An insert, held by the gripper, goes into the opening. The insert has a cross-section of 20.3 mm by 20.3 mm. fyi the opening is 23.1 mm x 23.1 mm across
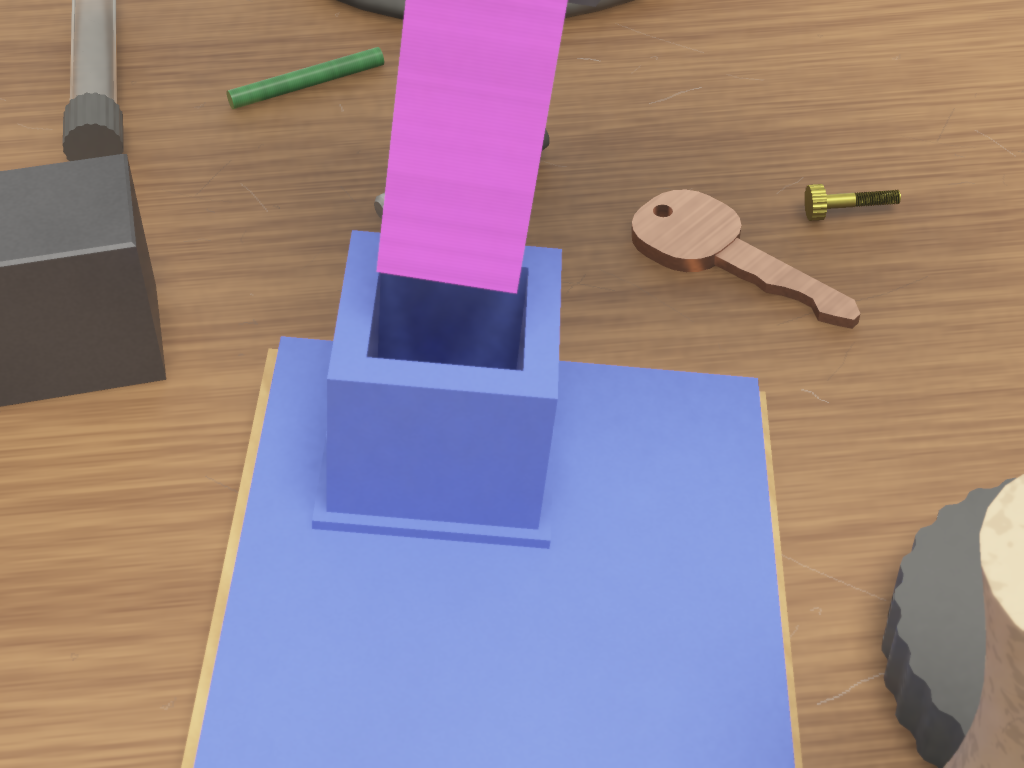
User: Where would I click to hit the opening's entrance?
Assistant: (450, 310)
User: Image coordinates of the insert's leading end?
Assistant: (453, 244)
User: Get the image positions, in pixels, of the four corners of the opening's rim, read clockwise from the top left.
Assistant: (381, 254), (528, 267), (523, 370), (366, 357)
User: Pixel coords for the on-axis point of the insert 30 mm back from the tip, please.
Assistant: (479, 62)
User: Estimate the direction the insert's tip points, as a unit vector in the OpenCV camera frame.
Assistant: [-0.14, 0.78, 0.61]
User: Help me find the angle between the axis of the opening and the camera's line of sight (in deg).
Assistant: 47.3°
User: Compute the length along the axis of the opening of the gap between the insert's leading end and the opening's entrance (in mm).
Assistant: 10.6 mm
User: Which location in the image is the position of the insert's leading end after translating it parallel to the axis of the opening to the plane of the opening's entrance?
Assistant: (449, 296)
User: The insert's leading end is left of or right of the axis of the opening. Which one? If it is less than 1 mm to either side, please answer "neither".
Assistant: neither
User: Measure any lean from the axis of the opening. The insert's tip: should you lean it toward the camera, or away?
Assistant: away
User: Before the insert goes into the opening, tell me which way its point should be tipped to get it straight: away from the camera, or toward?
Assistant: Away
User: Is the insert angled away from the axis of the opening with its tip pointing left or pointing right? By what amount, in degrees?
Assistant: left, 3.1°
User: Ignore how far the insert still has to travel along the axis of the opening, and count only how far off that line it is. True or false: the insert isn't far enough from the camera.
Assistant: False
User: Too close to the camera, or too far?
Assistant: Too far.
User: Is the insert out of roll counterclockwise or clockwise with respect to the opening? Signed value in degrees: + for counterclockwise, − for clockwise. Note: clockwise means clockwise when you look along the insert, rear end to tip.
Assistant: -2.5
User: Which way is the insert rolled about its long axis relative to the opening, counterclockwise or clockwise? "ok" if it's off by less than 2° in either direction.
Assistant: clockwise
